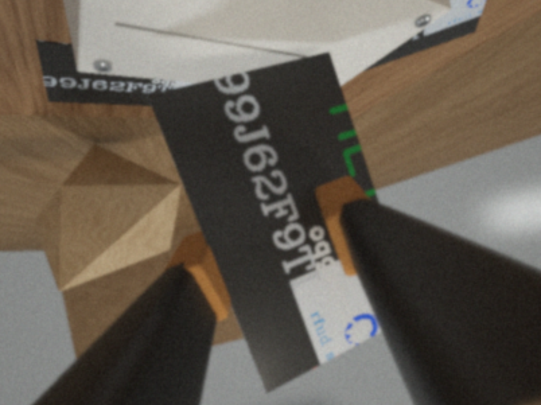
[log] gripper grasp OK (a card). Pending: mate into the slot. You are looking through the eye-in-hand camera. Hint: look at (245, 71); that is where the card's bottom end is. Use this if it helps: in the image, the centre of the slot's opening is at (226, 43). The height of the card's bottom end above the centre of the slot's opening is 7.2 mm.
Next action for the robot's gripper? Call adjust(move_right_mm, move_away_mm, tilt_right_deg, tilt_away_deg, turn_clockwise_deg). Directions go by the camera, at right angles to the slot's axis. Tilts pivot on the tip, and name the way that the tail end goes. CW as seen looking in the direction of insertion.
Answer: adjust(-3.6, -2.2, -10, -4, 16)
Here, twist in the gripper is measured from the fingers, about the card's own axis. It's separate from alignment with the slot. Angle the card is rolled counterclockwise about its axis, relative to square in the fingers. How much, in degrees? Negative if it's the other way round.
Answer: -23
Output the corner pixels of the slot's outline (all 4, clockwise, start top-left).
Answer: (120, 22), (304, 55), (302, 57), (119, 26)
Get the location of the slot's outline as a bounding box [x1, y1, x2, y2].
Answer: [119, 22, 304, 57]
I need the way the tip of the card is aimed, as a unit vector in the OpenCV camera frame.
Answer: [-0.35, -0.93, -0.12]
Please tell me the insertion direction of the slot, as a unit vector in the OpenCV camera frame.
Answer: [-0.18, -0.98, -0.04]
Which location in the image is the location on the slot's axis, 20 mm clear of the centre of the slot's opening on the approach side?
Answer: (240, 117)
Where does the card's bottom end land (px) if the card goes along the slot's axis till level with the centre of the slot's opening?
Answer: (240, 45)
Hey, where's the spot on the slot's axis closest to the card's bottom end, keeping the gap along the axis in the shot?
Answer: (231, 70)
